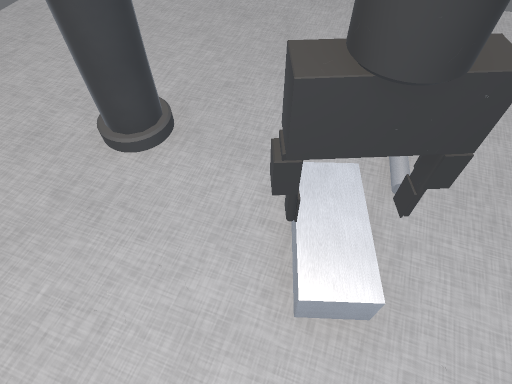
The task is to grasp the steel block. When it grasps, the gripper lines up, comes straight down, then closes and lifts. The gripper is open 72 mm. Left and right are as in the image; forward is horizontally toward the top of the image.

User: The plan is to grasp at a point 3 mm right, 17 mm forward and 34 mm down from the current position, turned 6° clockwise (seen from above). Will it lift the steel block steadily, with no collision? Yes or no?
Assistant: No
